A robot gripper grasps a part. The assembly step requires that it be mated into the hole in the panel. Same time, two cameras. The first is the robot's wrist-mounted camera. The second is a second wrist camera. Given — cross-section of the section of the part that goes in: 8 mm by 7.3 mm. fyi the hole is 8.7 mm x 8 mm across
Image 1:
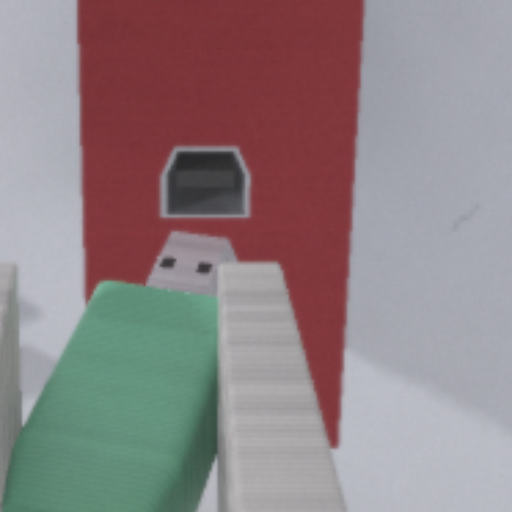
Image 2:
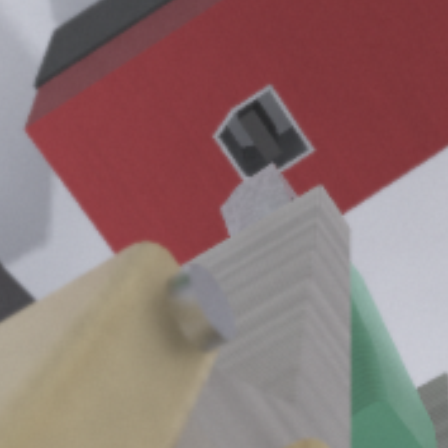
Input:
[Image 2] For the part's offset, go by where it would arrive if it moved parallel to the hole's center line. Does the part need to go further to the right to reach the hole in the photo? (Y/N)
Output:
Y
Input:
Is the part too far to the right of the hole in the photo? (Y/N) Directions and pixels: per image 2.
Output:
N
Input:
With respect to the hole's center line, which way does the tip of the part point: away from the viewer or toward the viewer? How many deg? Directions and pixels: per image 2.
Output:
13° toward
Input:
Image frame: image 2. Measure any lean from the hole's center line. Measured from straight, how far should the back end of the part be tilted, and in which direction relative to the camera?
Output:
13°, toward the camera
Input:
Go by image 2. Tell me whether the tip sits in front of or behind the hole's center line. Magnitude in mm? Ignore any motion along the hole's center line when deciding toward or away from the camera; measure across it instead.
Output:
2 mm behind
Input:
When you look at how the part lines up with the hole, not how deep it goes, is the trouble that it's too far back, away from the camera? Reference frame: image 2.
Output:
Yes
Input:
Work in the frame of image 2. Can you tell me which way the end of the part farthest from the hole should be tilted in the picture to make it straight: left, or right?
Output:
Left
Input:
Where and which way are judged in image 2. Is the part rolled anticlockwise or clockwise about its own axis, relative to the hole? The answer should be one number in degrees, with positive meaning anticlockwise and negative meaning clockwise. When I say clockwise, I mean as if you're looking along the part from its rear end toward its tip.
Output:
0
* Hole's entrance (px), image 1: [205, 182]
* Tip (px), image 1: [200, 265]
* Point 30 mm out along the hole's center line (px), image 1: [212, 346]
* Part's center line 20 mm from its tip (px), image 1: [145, 390]
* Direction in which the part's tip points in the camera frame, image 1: [0.26, -0.42, 0.87]
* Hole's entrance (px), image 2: [260, 138]
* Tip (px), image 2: [262, 206]
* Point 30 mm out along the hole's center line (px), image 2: [278, 227]
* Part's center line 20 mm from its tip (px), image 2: [307, 317]
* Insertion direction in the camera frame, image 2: [-0.12, -0.23, 0.97]
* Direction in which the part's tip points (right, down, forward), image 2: [-0.26, -0.42, 0.87]
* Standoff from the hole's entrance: 19 mm
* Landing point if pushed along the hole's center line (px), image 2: [253, 152]
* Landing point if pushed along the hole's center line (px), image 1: [197, 169]
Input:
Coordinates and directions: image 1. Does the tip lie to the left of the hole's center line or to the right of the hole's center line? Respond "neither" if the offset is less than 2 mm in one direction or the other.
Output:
neither
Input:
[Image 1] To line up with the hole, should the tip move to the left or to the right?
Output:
Right
